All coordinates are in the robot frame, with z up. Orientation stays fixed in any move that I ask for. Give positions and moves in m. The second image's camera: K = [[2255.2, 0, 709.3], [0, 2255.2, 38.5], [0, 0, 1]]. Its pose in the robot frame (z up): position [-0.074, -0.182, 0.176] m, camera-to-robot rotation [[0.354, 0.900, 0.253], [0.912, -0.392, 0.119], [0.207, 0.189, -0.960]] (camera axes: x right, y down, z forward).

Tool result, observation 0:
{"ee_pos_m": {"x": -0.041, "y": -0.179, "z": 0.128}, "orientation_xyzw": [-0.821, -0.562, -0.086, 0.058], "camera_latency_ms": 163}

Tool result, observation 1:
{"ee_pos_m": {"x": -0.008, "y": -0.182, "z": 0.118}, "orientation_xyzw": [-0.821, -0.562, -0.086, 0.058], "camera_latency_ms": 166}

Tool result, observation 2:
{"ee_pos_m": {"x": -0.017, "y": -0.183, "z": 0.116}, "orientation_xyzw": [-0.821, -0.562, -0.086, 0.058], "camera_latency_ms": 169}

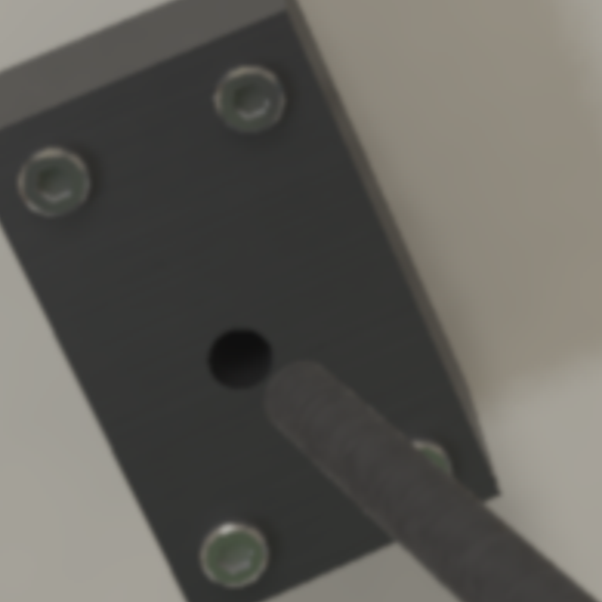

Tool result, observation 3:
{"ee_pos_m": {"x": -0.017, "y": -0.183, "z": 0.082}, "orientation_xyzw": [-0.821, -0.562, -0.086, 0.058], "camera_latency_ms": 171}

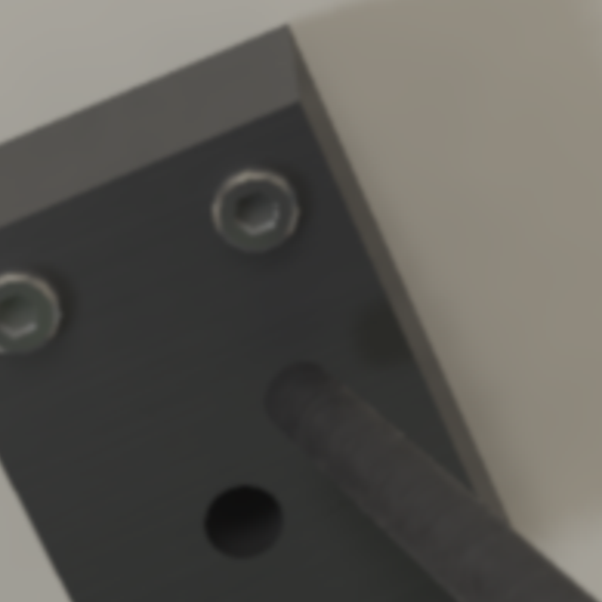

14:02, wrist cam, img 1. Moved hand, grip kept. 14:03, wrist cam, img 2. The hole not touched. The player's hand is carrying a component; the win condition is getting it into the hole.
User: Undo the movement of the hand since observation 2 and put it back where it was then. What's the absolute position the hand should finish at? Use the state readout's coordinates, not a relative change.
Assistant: {"x": -0.017, "y": -0.183, "z": 0.116}
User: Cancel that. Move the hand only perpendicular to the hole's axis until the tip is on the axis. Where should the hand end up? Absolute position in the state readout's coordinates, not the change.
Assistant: {"x": -0.008, "y": -0.191, "z": 0.082}
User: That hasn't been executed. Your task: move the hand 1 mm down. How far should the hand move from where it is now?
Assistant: {"x": 0.000, "y": 0.000, "z": -0.001}
